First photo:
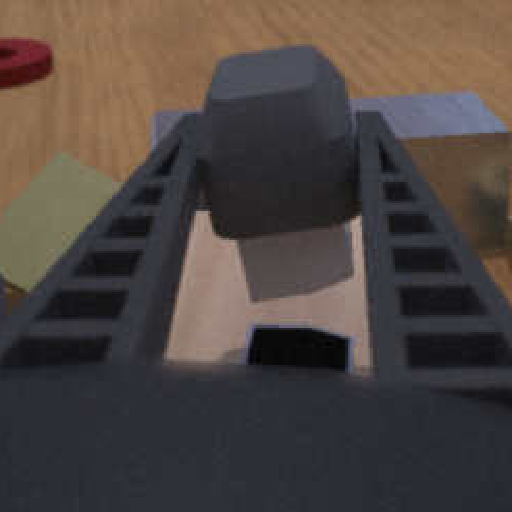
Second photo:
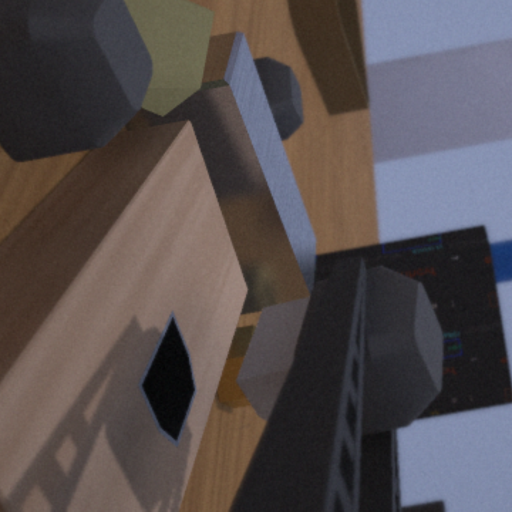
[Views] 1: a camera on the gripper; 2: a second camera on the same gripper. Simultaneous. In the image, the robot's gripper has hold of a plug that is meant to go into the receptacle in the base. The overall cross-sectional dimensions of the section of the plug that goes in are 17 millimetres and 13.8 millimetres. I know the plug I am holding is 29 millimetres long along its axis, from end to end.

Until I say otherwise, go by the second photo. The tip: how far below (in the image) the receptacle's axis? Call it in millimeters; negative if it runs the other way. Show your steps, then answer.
Tip at (266, 371), receptacle at (172, 382)
Gap along the axis ≈ 15.9 mm
Pushed straight in, it lands at (174, 387)
Its miss has a component of 5.9 px down in the image
Scale that way ≈ 6.1 px/mm
Offset = 5.9 / 6.1 = 1.0 mm
Answer: +1.0
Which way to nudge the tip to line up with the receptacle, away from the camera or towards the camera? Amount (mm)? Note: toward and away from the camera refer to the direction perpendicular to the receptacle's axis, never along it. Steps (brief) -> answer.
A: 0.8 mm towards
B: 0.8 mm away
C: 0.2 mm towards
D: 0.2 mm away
The second photo: tip at (266, 371), receptacle at (172, 382)
The first photo: tip at (303, 259), receptacle at (296, 360)
Let g be the gap along the axis, d the offset away from the second photo's camera, and s the offset downward in the second photo
s ≈ 1.0 mm
In the second photo it looks 15.0 mm out along the axis: 0.92 g + 0.39 d = 15.0
In the first photo it looks 1.3 mm across the axis (right is positive): 0.69 d + 0.72 s = 1.3
Solving: g = 15.9 mm, d = 0.8 mm
Answer: A
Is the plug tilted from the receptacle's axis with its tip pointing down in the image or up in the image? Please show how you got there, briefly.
Tip at (266, 371)
20 mm back along its center line: (377, 347)
If it were straight, that would be at (383, 351)
The difference has a component of 4.8 px up in the image
At about 6.19 px/mm, that's 4.8 / 6.19 = 0.8 mm
Its rear end leans asin(0.8 / 20) = 2° that way, so its tip points down in the image
Answer: Down
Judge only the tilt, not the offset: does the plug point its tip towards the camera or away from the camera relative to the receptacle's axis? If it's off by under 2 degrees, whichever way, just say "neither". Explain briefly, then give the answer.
If it were straight, the plug would be seen about 74° from end-on
It's seen about 63° from end-on
Its rear end leans 74 - 63 = 11° towards the camera, so its tip points away from the camera
Answer: Away
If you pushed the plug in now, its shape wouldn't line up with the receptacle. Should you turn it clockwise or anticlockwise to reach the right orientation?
Turn it clockwise.
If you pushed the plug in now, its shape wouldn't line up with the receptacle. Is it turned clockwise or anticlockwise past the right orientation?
It's turned anticlockwise past it.
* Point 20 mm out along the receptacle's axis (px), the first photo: (293, 232)
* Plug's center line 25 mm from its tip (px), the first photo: (270, 98)
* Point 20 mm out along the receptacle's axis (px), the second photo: (288, 361)
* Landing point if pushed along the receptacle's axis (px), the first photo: (305, 361)
